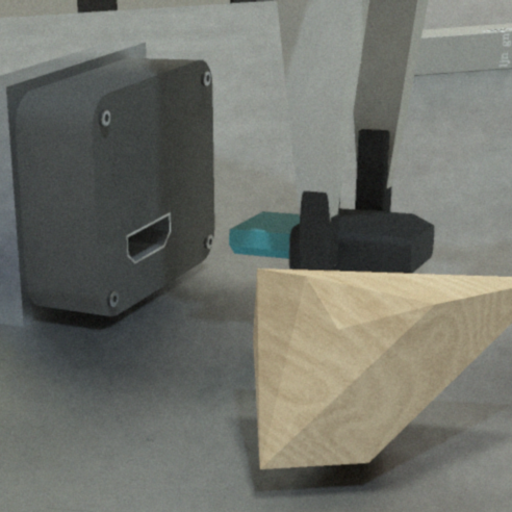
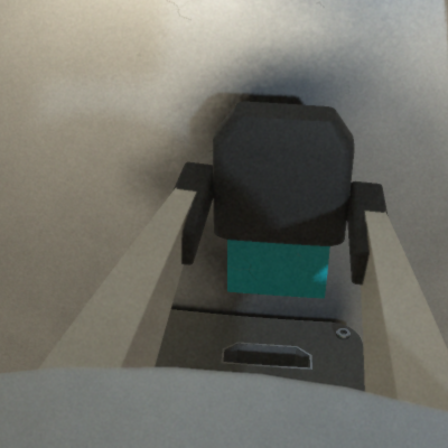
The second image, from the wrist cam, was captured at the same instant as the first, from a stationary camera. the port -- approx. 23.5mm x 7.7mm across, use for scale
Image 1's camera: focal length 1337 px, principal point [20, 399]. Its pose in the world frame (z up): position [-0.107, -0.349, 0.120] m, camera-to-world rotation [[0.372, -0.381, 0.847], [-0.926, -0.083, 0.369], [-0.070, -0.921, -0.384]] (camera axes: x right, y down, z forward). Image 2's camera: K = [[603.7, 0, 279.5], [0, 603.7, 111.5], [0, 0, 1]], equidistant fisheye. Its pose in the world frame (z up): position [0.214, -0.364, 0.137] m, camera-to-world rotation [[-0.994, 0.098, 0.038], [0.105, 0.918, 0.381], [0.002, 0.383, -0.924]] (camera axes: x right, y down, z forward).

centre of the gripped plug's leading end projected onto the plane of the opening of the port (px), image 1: [148, 223]
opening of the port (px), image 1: [149, 239]
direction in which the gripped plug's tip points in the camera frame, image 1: [-0.86, -0.14, 0.49]

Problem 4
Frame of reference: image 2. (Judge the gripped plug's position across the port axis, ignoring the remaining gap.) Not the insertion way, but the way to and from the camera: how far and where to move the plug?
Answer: 4 mm farther from the camera

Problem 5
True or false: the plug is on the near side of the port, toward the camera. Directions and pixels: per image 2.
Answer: True

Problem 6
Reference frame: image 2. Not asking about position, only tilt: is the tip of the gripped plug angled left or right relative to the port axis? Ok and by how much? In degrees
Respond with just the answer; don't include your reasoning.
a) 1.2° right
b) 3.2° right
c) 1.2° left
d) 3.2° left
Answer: b
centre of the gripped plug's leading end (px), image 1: [245, 233]
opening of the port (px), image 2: [267, 355]
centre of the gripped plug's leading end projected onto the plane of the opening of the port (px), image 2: [266, 366]
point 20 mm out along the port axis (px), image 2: [273, 301]
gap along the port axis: 28 mm

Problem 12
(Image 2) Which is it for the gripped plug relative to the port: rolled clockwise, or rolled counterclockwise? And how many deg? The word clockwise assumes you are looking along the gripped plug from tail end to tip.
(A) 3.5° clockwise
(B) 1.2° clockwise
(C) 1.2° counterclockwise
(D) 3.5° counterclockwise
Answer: A
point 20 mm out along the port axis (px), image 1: [216, 246]
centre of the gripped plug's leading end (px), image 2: [276, 286]
